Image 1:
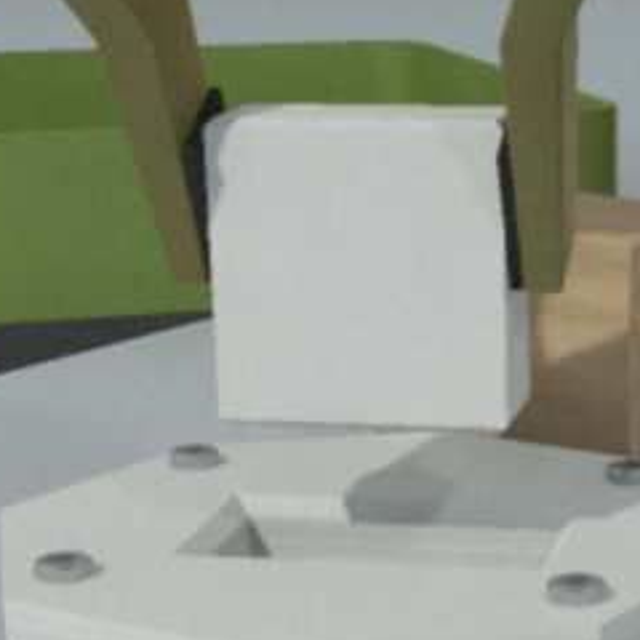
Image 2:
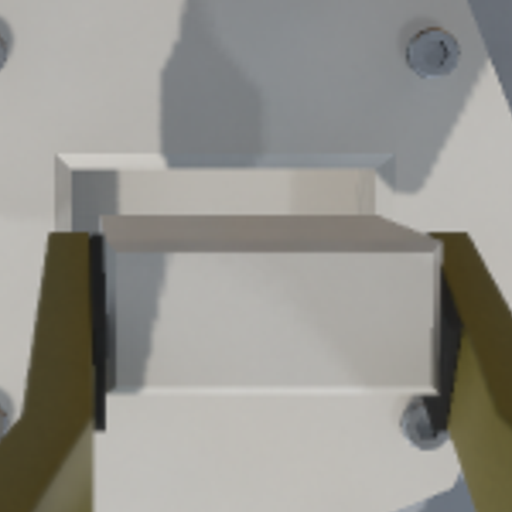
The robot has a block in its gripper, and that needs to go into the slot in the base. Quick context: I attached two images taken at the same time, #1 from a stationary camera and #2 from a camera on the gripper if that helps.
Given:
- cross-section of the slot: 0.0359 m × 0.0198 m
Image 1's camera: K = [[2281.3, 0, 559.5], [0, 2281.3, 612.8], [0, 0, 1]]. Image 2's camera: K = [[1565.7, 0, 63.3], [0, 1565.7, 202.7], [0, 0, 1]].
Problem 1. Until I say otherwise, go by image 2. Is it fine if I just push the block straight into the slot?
Yes. It's lined up and straight, so guide it straight in.
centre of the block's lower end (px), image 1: x=377, y=415
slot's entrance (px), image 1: x=384, y=529
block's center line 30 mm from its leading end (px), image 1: x=368, y=126
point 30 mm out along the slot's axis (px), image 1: x=375, y=251
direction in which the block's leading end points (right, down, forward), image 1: [0.01, 0.95, 0.32]
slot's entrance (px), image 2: x=224, y=254
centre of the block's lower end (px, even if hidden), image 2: x=236, y=276
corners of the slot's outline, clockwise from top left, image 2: x=72, y=170, x=378, y=170, x=376, y=337, x=72, y=337
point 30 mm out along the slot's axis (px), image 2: x=256, y=286
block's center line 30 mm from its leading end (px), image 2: x=272, y=317
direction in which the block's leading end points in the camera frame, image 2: [0.00, -0.07, 1.00]
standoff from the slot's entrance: 12.9 mm
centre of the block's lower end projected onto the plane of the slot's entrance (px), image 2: x=224, y=263
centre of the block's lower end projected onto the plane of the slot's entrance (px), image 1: x=381, y=532
